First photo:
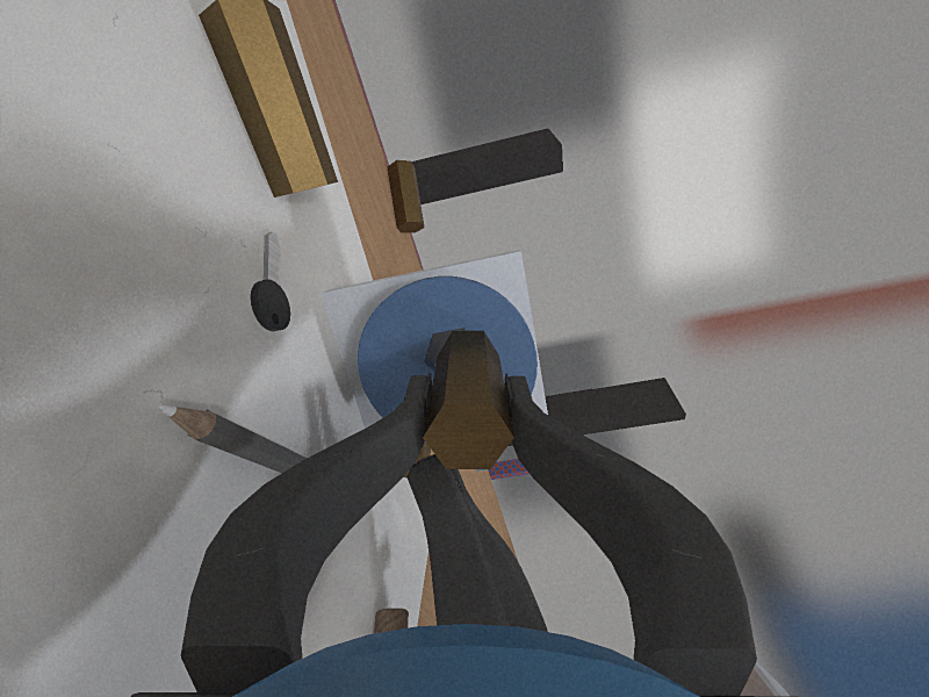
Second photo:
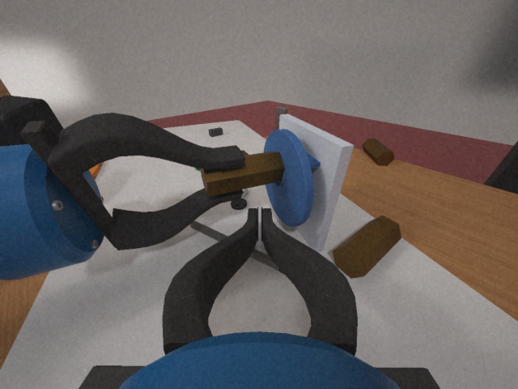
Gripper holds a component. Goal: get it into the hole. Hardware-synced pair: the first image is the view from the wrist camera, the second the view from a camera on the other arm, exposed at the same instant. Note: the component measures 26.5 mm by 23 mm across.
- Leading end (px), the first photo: [468, 355]
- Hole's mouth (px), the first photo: [454, 356]
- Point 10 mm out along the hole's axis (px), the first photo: [452, 364]
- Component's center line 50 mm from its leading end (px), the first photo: [468, 421]
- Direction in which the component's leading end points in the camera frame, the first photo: [0.00, -0.39, 0.92]
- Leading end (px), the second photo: [276, 166]
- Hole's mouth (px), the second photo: [277, 172]
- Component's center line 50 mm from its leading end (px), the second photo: [215, 176]
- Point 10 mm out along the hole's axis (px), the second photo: [266, 174]
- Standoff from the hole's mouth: 1.5 mm
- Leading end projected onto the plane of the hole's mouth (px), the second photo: [278, 165]
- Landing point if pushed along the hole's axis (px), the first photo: [468, 354]
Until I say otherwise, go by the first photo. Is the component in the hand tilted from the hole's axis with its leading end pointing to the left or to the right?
Left
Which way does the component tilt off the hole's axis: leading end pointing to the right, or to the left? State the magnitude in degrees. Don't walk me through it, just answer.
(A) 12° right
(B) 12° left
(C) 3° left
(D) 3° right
C
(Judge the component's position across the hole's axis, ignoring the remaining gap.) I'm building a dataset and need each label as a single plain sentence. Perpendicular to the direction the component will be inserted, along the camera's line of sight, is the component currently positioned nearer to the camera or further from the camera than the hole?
It is positioned nearer to the camera.
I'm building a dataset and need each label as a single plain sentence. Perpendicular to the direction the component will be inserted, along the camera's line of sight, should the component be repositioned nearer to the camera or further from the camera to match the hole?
It should be repositioned further from the camera.
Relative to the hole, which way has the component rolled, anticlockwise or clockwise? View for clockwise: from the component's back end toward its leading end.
Clockwise
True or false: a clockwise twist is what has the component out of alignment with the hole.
True
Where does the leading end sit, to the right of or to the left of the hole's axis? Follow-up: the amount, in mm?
Right, 5.9 mm
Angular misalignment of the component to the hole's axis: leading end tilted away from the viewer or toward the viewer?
Toward
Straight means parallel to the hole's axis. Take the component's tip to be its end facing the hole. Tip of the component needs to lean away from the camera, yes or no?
Yes
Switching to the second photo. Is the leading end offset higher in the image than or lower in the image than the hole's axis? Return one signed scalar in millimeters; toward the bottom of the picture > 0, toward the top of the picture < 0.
-5.1
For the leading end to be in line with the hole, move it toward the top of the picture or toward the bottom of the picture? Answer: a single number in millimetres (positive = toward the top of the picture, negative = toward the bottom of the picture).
-5.1
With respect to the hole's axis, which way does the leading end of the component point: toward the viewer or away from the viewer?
Away
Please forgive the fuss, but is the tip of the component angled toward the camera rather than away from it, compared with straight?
No
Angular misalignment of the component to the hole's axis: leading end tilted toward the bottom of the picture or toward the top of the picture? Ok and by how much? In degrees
Up, 1°
